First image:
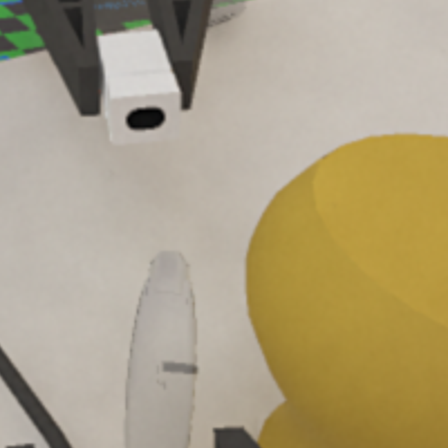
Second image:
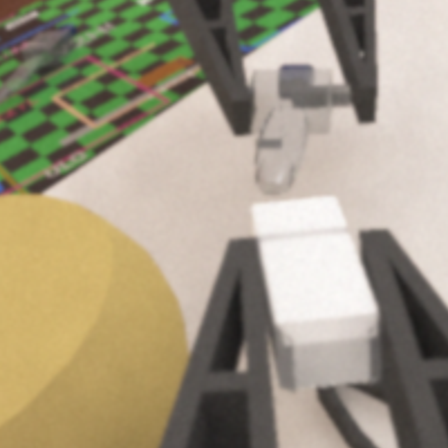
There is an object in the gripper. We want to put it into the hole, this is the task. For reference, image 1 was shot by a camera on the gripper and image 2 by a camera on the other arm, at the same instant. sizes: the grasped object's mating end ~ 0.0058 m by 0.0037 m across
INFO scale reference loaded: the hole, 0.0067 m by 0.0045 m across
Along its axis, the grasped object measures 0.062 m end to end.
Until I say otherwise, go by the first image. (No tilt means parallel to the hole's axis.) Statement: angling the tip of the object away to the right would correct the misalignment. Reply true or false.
false

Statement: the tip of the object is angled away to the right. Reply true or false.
true

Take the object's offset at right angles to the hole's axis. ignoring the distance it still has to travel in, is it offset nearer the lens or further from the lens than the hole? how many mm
further from the lens, 9 mm

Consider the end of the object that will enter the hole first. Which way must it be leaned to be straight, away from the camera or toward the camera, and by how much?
Away from the camera, 5.9°

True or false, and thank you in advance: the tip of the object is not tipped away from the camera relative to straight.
True

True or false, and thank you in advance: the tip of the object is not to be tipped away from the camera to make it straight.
False
